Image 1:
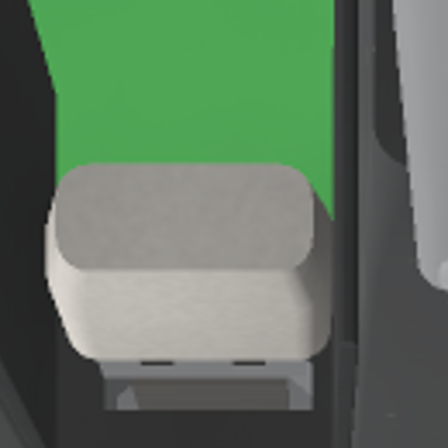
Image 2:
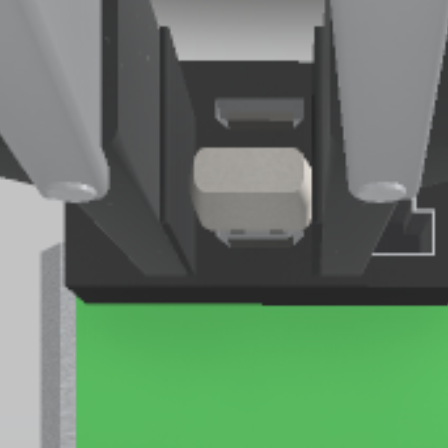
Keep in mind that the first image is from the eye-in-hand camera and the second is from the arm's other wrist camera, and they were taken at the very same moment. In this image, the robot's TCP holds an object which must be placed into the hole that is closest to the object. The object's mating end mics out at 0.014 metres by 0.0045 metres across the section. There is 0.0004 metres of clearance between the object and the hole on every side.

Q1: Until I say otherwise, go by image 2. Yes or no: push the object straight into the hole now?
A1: Yes. It's lined up and straight, so slide it straight in.
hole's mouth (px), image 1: (208, 373)
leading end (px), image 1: (205, 346)
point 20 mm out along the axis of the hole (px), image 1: (191, 288)
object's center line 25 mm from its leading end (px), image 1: (185, 226)
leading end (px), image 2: (258, 224)
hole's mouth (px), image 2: (260, 232)
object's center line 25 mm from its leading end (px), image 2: (249, 173)
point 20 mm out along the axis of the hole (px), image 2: (255, 196)
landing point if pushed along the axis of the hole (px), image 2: (259, 234)
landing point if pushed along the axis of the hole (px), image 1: (210, 368)
